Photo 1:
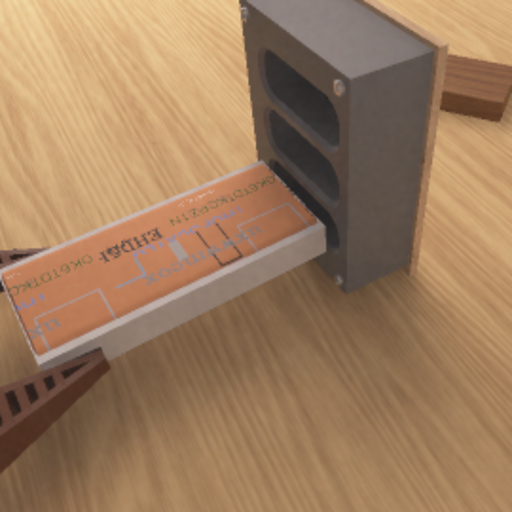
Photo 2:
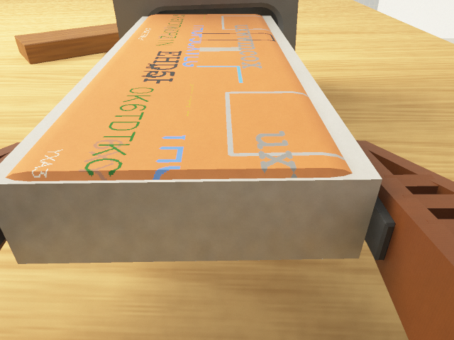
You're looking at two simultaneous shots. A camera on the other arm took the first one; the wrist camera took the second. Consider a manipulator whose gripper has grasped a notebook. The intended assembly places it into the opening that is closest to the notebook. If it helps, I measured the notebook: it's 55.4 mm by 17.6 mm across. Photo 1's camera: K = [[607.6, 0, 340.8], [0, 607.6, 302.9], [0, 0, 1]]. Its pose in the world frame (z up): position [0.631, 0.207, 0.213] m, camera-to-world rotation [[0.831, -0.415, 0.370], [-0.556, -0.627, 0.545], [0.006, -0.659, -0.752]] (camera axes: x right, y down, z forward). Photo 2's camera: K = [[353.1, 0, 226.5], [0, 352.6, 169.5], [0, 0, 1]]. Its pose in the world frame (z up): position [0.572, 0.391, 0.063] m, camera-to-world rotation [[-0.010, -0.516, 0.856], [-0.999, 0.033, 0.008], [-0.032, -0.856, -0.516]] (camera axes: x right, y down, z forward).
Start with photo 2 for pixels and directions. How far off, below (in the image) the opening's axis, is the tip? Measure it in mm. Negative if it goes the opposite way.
0.2

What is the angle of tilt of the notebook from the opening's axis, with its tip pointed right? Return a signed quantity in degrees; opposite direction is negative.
-1

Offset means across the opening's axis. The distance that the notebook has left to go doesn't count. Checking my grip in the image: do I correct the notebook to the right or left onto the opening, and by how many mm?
Right, 3.3 mm

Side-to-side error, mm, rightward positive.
-3.3 mm

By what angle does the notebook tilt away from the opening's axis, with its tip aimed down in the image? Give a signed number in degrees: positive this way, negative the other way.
-2

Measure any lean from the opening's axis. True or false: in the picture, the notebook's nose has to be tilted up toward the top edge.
False

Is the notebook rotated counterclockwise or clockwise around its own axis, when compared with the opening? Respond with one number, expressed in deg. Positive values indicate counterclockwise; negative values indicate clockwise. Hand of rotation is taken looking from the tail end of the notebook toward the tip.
-2
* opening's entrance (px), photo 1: (302, 205)
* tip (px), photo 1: (292, 203)
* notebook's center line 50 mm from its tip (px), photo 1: (193, 249)
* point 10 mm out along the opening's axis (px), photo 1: (283, 213)
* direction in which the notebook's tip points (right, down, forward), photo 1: [0.82, -0.45, 0.35]
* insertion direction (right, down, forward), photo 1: [0.83, -0.41, 0.37]
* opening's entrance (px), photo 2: (213, 33)
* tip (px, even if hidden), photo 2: (206, 35)
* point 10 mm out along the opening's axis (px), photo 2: (213, 37)
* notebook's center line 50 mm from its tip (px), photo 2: (201, 71)
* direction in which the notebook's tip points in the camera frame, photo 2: [-0.02, -0.55, 0.84]
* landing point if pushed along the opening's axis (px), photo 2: (206, 34)
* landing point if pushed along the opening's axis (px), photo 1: (298, 201)
